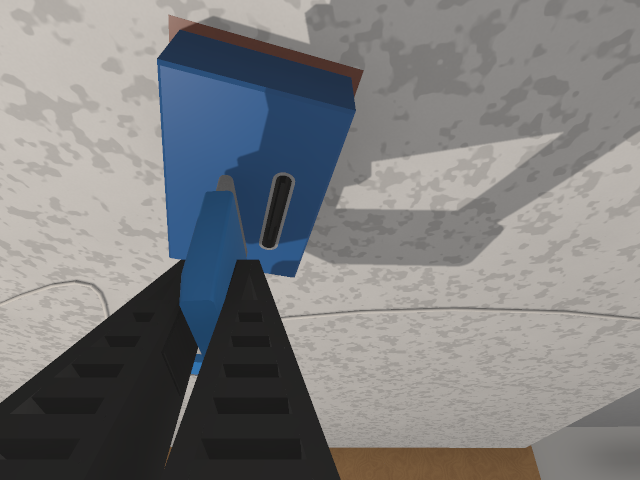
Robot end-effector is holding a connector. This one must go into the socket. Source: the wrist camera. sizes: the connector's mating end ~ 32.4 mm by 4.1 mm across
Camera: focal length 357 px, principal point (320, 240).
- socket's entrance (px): (275, 215)
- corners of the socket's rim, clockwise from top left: (277, 174), (292, 178), (274, 248), (261, 246)
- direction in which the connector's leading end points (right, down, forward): [-0.07, -0.68, 0.73]
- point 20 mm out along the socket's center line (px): (269, 263)
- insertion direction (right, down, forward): [0.00, -0.74, 0.68]
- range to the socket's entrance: 11.6 cm
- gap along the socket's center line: 3.3 mm
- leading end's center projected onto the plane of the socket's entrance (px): (236, 211)
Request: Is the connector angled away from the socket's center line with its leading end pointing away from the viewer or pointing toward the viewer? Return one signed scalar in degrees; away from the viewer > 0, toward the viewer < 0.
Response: +5.2
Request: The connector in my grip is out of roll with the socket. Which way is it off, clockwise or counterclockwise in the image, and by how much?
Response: Counterclockwise, by 15.2°.
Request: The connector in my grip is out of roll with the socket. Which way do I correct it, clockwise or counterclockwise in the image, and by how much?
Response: Clockwise, by 15.2°.
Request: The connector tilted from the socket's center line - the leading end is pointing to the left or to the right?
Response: left
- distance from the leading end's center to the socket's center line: 12.5 mm
